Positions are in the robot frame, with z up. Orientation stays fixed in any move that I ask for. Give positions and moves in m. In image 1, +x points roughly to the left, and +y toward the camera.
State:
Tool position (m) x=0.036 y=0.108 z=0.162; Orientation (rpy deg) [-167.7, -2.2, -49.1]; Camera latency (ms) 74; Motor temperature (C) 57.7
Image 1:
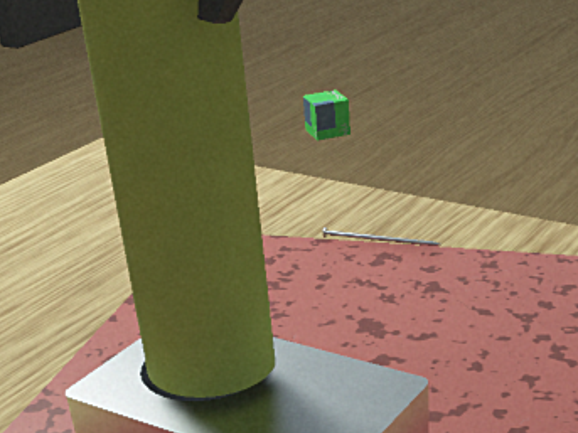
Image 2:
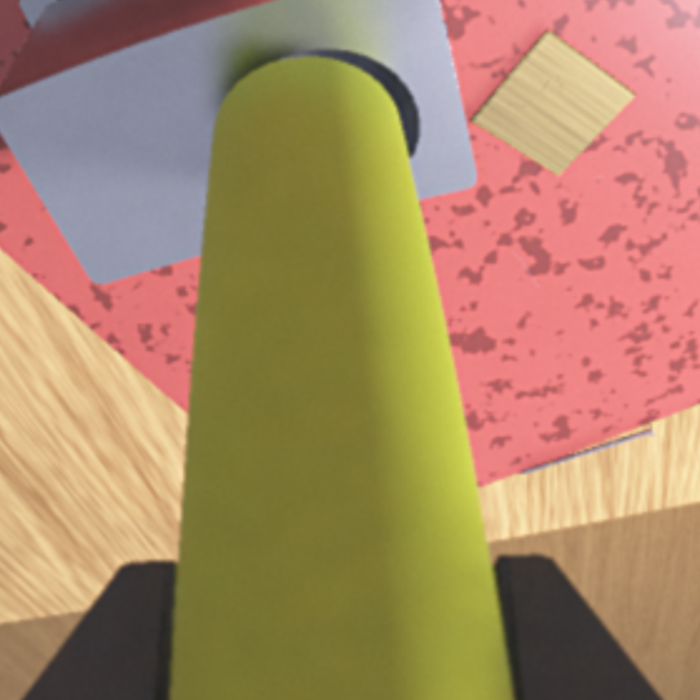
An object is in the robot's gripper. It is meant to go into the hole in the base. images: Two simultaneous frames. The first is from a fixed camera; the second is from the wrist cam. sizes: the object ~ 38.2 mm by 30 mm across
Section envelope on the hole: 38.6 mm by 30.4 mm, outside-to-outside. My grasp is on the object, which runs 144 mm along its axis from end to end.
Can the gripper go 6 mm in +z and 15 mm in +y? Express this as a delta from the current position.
x=0.000 y=0.015 z=0.006
